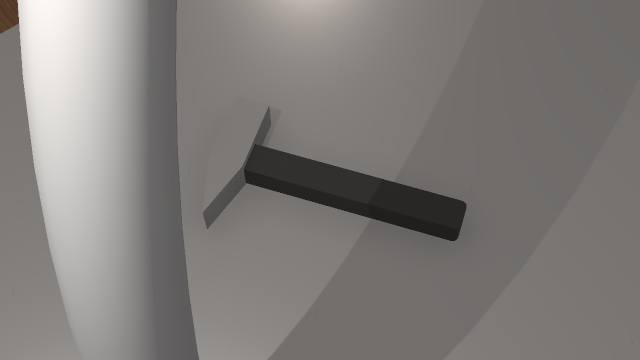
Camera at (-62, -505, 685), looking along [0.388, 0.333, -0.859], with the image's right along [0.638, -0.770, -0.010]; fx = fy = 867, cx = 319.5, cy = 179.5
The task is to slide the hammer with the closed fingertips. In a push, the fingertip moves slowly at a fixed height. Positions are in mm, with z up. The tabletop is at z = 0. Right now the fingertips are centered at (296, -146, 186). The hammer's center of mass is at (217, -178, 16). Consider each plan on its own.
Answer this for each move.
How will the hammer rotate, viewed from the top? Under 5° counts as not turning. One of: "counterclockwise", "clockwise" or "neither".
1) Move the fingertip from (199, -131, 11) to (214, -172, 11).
neither
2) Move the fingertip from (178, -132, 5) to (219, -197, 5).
counterclockwise
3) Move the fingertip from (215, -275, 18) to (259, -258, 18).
counterclockwise
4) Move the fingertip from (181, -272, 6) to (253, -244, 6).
counterclockwise
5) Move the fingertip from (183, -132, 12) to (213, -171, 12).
neither
